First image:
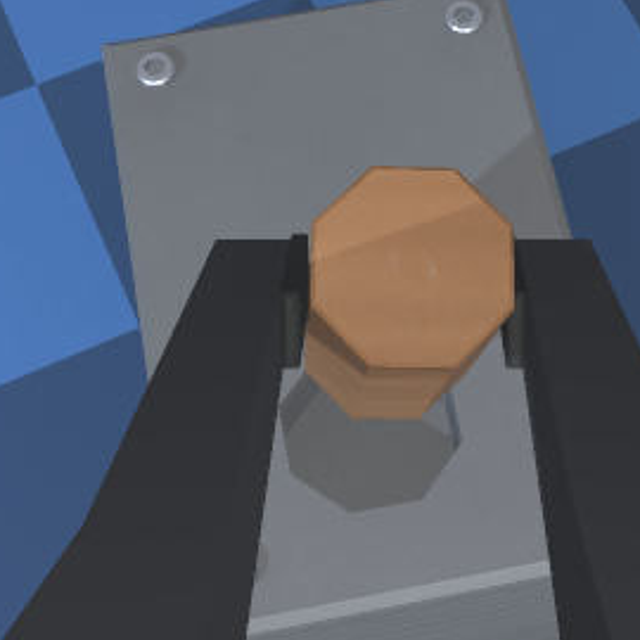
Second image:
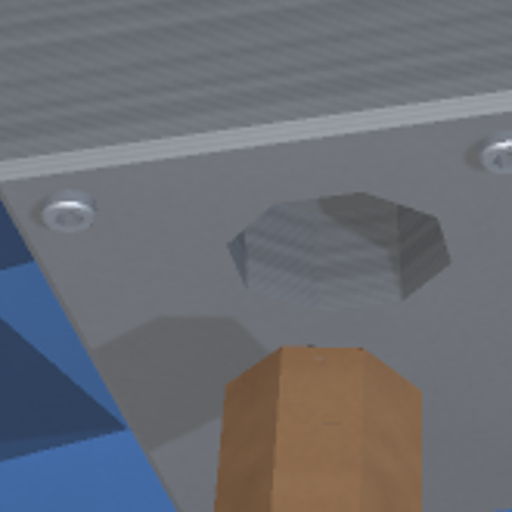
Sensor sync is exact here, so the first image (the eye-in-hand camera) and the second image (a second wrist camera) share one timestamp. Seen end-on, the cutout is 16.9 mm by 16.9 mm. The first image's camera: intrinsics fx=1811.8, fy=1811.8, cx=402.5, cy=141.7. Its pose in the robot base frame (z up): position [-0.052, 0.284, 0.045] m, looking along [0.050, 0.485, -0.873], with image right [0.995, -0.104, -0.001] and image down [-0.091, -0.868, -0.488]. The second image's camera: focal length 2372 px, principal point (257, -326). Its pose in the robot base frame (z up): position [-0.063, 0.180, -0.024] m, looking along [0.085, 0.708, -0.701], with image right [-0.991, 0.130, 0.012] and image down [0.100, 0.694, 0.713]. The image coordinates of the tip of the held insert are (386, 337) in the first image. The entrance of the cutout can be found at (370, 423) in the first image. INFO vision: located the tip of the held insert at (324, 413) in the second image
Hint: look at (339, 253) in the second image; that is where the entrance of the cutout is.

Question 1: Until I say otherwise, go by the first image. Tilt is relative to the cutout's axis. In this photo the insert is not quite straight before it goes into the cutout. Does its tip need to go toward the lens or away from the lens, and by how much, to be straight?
Toward the lens, 15°

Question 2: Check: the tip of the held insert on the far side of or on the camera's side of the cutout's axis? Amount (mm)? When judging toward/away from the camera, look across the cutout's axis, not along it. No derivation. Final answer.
far side, 4 mm

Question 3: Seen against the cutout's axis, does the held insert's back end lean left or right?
right

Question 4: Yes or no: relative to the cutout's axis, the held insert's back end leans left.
no

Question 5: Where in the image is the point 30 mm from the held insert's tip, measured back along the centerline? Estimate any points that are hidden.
(407, 279)

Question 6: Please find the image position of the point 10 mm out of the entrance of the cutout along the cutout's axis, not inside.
(368, 385)

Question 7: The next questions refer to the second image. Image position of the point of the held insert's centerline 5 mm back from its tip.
(321, 464)

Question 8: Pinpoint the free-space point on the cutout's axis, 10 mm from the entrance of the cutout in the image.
(344, 369)

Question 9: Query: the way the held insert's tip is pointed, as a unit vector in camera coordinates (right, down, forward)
[0.06, -0.52, 0.85]

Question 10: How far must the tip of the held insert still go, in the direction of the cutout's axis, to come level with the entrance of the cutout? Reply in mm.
11 mm

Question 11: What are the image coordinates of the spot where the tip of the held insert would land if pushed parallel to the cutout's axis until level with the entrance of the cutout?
(319, 281)

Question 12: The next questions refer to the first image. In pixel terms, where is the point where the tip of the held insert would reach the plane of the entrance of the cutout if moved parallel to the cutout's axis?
(387, 383)

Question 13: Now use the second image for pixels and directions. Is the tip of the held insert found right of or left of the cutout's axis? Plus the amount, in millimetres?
left, 2 mm
